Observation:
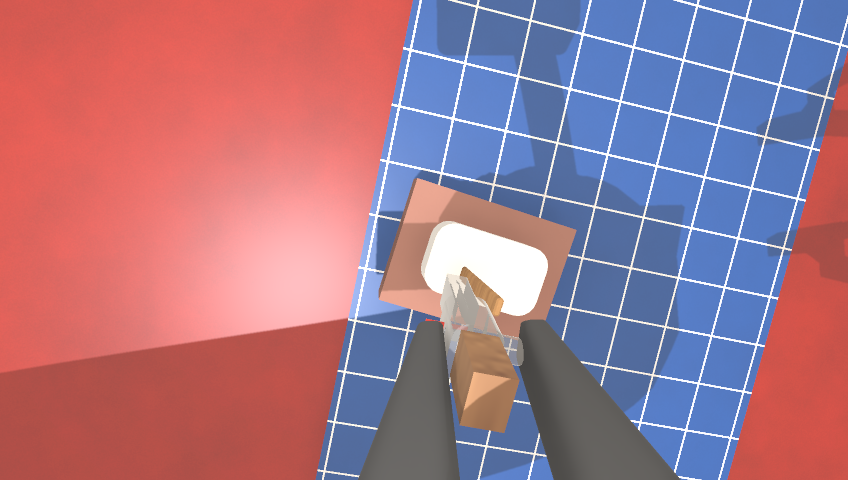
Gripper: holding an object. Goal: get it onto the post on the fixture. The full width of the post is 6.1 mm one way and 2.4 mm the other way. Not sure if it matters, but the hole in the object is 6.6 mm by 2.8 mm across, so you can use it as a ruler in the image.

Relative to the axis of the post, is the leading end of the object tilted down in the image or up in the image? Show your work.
Leading end at [453, 290]
50 mm back along its center line: [479, 370]
If it were straight, that would be at [492, 342]
The difference has a component of 29.2 px down in the image
At about 4.75 px/mm, that's 29.2 / 4.75 = 6.1 mm
Its back end leans asin(6.1 / 50) = 7° that way, so its leading end points up in the image
Answer: up

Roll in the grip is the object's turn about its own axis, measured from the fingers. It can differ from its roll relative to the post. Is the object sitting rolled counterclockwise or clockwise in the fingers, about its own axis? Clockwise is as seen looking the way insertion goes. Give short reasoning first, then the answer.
Across its leading end, its midline runs from [443, 288] to [463, 292]
Square in the fingers, that would run from [442, 290] to [463, 290]
So it's rolled about 12° clockwise
Answer: clockwise

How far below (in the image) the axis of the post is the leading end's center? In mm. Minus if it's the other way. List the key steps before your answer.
Leading end at [453, 290], post at [498, 307]
Gap along the axis ≈ 0.8 mm
Pushed straight on, it lands at [452, 290]
Its miss has a component of 18.4 px up in the image
Scale that way ≈ 3.18 px/mm
Offset = 18.4 / 3.18 = 5.8 mm
Answer: -5.8

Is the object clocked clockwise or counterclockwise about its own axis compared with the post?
counterclockwise

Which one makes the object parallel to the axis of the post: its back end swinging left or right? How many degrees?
right, 3°

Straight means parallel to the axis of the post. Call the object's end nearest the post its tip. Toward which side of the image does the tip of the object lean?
Right
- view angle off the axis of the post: 20°
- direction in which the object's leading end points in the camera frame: [-0.03, -0.23, 0.97]
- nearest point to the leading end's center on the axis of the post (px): [499, 308]
